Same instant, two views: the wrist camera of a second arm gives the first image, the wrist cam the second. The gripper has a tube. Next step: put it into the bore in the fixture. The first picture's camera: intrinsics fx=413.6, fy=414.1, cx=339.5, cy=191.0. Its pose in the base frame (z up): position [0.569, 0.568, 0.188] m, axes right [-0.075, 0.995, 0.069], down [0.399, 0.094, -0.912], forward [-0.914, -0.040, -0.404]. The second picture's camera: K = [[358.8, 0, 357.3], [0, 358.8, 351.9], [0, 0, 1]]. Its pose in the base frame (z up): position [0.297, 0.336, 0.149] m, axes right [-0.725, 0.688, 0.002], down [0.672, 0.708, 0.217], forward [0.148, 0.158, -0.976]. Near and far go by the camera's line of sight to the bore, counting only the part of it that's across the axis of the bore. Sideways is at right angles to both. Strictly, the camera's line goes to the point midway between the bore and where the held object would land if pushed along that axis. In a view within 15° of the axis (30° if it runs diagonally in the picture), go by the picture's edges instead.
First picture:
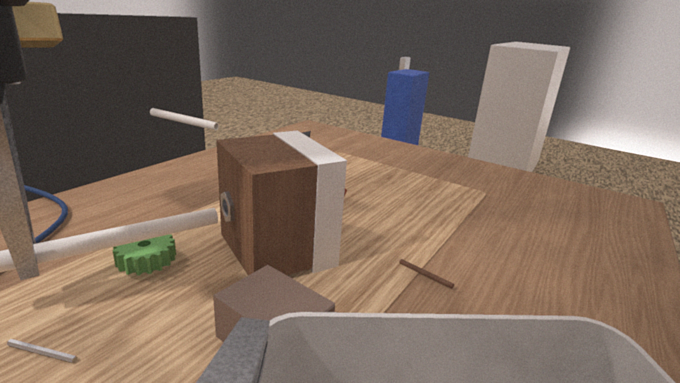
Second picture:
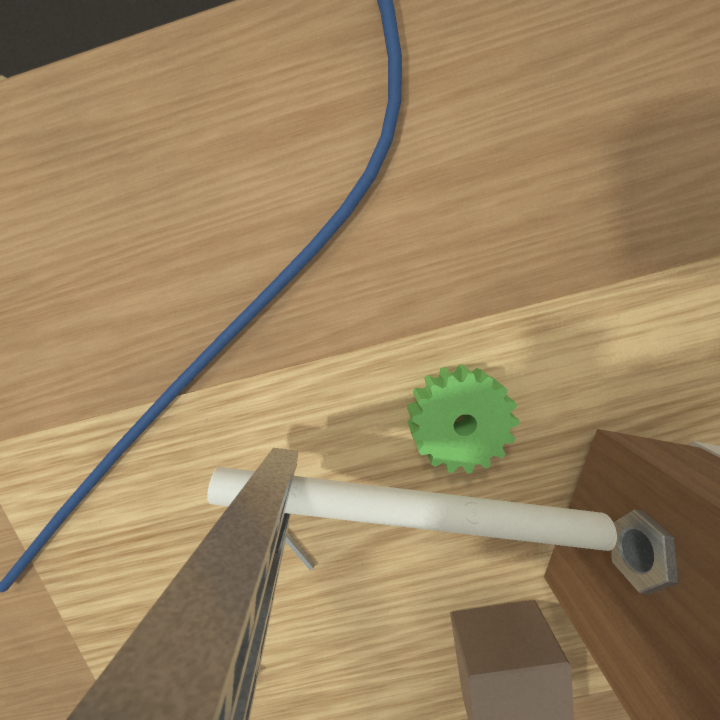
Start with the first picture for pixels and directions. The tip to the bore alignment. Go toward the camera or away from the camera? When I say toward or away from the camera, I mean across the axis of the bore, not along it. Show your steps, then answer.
The first picture: tip at (215, 215), bore at (225, 207)
The second picture: tip at (603, 531), bore at (635, 549)
Let g be the gap along the axis, d the offset away from the first picture's camera, and s the offset downward in the first picture
s ≈ 4.8 mm
In the first picture it looks 8.1 mm out along the axis: 0.97 g + 0.25 d = 8.1
In the second picture it looks -4.3 mm across the axis (down is positive): -0.99 d - 0.13 s = -4.3
Solving: g = 7.4 mm, d = 3.7 mm
So: Toward
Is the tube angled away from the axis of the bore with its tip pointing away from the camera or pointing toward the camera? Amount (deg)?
Away, 3°
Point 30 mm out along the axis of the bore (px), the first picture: (184, 214)
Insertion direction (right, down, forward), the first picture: [0.85, -0.16, 0.50]
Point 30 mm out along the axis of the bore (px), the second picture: (551, 535)
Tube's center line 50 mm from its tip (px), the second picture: (466, 514)
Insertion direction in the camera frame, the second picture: [0.98, 0.18, 0.04]
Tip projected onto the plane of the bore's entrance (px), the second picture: (623, 534)
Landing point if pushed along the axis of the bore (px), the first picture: (225, 213)
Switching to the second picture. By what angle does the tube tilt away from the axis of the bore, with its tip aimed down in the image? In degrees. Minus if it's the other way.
-3
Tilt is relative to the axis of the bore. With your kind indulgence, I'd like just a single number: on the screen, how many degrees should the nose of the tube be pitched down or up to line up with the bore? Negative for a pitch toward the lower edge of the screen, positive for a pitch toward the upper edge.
-3°
